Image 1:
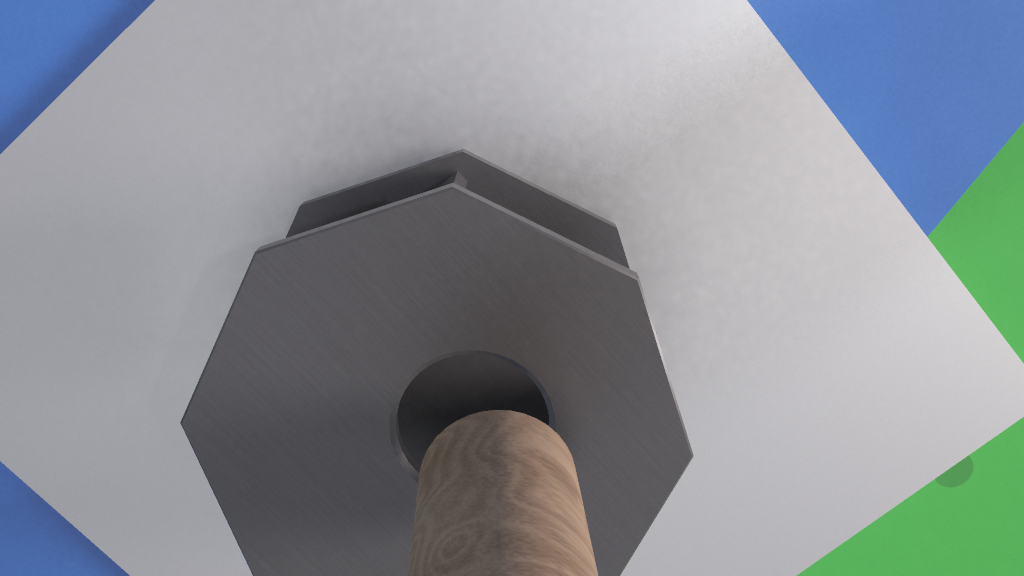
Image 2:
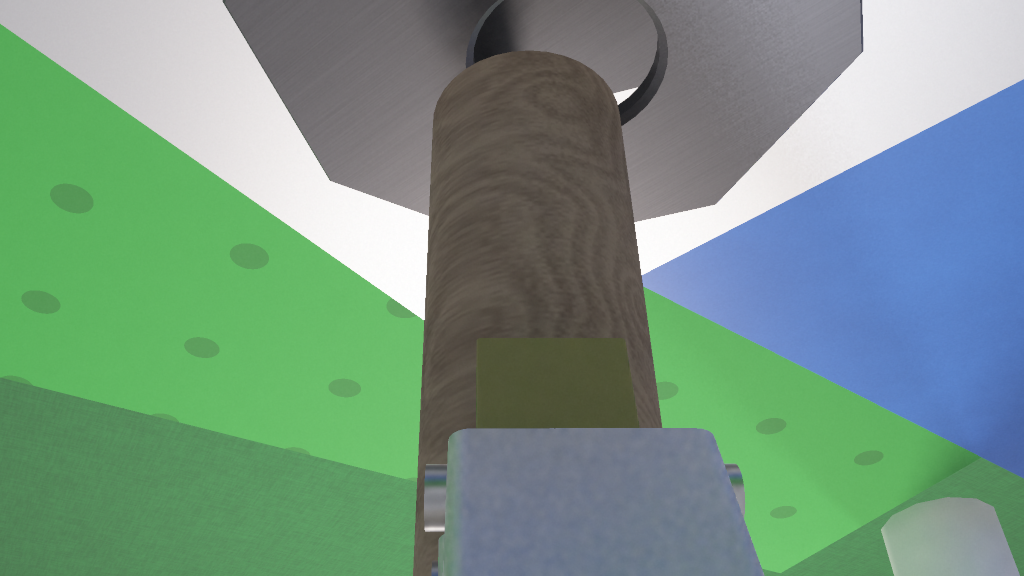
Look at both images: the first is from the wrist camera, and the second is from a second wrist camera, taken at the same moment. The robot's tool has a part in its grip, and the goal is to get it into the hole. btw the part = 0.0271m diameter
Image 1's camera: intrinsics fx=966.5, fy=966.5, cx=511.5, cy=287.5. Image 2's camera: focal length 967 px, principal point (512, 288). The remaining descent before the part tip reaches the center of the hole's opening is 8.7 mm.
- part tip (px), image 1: (497, 482)
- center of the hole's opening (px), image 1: (472, 428)
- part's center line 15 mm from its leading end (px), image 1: (500, 528)
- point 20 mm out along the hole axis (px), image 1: (467, 482)
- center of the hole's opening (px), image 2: (566, 64)
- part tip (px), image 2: (526, 126)
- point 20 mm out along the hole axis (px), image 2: (575, 155)
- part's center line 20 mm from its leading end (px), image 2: (531, 229)
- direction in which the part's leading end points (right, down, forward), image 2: [-0.02, -0.78, 0.62]
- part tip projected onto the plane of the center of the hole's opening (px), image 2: (524, 89)
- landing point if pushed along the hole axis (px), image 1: (498, 458)

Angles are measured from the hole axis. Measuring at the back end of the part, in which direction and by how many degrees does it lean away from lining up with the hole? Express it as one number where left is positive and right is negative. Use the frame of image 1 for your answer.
-2°

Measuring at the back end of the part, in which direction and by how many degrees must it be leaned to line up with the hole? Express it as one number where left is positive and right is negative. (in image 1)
+2°

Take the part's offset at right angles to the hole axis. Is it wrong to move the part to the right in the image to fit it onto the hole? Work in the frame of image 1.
Yes

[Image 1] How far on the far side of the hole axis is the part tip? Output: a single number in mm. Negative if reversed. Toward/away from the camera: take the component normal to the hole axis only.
5.7

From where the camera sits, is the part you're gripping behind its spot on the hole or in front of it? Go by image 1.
Behind
